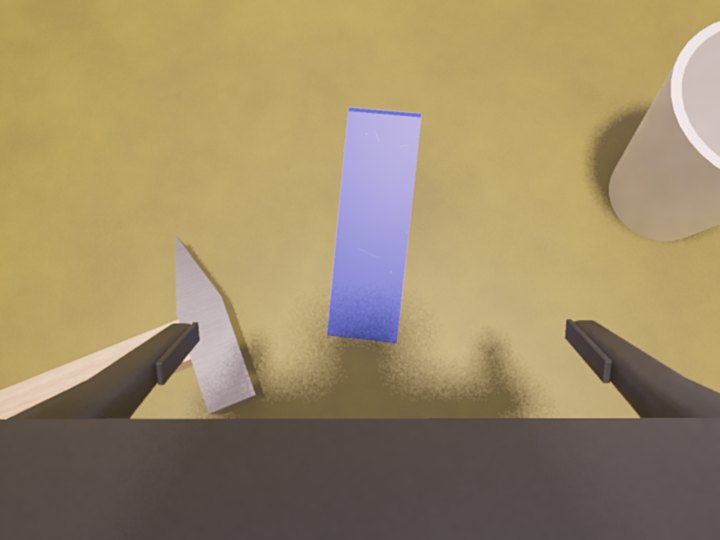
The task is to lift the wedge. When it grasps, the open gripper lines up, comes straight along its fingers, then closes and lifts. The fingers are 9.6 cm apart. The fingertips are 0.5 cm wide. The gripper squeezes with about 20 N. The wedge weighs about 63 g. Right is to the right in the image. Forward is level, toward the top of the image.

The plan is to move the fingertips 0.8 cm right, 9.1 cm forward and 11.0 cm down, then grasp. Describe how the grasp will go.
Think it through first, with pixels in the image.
Open fingertips: [297, 184] and [494, 180]
Their height above the table: 1.2 cm
Way in: clear.
The fingers overlap it by 1.9 cm from their tips.
Width at the pads: 3.4 cm
Once gripped, the pads press on it about 5° from head-on.
Weight: about 63 g
Center of mass: [376, 203]
The pads can hold that.
Answer: It's held firmly, and lifts cleanly.

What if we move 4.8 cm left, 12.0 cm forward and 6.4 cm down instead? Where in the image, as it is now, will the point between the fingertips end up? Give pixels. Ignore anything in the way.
[265, 76]

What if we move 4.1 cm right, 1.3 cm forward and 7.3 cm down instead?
[486, 326]
